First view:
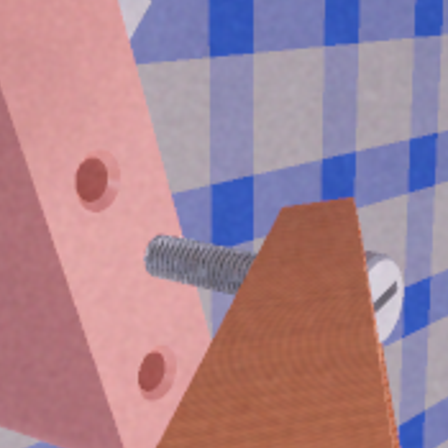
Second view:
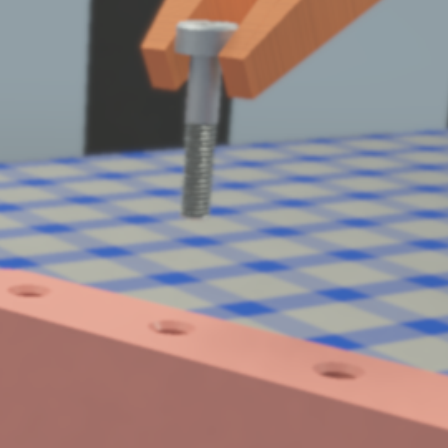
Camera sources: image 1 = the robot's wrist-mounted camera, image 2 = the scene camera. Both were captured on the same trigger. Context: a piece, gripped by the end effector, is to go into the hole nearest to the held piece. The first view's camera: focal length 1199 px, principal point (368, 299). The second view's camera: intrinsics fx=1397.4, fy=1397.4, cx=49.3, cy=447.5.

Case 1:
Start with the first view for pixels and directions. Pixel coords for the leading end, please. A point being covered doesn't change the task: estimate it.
(158, 255)
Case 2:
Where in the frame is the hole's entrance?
(98, 180)
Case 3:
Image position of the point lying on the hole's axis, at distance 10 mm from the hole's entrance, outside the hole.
(161, 191)
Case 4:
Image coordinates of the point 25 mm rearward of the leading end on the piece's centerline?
(347, 295)
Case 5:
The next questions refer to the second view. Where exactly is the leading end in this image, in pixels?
(194, 216)
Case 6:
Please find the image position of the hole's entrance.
(172, 327)
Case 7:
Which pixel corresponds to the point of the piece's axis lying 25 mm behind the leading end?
(206, 50)
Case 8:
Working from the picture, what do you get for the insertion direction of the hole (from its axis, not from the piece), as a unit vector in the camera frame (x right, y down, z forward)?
[-0.03, 0.93, 0.37]
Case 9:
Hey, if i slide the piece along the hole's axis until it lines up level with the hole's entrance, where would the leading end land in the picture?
(187, 313)
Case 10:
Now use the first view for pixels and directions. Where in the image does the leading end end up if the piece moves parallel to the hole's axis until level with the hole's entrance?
(57, 234)
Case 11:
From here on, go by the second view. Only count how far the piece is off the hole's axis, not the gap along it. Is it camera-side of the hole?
No.
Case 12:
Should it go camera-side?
Yes.
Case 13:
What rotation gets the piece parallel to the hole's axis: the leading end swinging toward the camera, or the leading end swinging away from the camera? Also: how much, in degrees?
0°
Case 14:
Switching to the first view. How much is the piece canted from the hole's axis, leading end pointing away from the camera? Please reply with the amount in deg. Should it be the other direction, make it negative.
0
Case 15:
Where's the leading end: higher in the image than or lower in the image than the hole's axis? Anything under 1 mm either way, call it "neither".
lower
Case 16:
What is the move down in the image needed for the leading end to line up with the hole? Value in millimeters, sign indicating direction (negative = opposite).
-7
